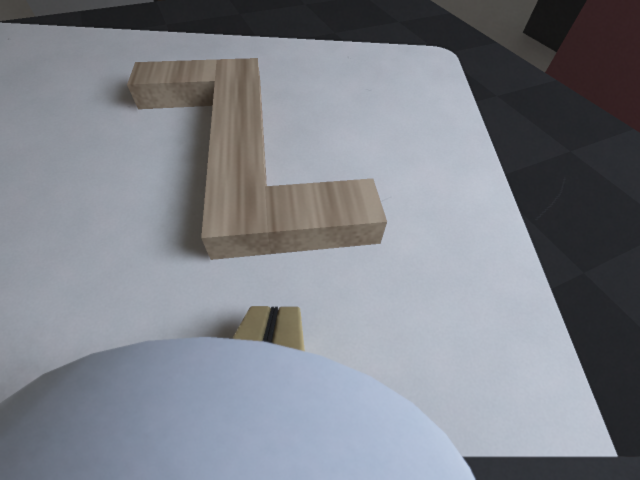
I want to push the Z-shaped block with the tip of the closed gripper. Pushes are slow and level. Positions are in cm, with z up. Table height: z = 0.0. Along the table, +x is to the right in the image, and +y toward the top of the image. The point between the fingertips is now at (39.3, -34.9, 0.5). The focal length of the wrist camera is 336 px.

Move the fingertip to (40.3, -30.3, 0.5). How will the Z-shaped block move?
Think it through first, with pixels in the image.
The push goes from (275, 325) to (312, 205).
In the image, it goes mostly up.
The center of mass is at (238, 138).
The push's line passes right of the center of mass.
Pushing up, right of the center of mass, turns it counterclockwise.
Answer: It slides, and turns counterclockwise by about 10° (seen from above).

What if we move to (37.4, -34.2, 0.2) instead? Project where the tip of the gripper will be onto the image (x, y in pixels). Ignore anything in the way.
(215, 306)

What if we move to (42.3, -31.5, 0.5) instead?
(367, 232)
